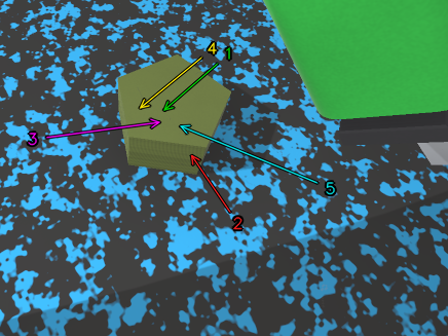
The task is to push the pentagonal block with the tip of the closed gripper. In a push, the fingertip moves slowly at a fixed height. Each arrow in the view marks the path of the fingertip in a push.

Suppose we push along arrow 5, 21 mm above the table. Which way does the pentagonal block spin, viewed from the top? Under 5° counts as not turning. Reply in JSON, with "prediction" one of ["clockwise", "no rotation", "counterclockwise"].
{"prediction": "clockwise"}
